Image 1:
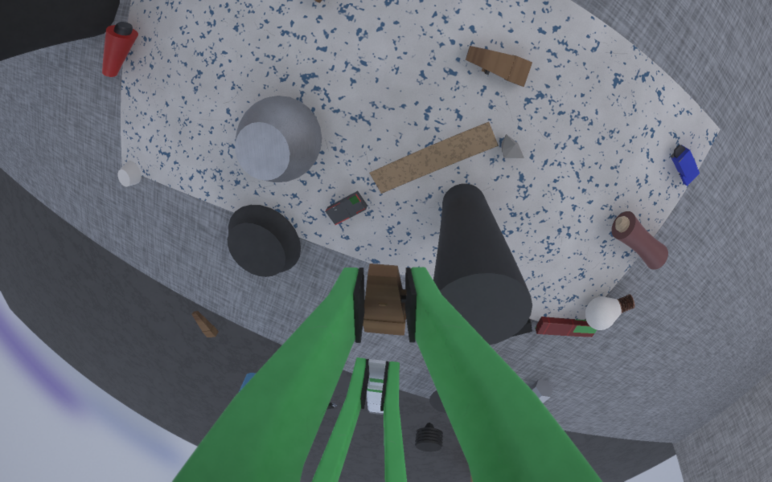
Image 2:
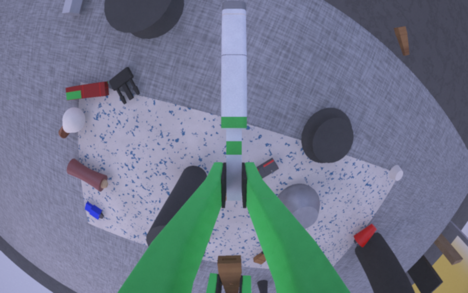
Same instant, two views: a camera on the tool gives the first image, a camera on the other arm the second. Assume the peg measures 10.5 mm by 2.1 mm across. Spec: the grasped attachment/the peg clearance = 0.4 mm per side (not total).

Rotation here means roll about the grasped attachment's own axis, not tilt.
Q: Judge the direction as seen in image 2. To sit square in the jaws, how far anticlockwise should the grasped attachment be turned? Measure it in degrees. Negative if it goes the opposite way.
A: -7
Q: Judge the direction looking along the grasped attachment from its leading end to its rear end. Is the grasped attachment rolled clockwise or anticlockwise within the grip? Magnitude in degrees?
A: 7 degrees anticlockwise
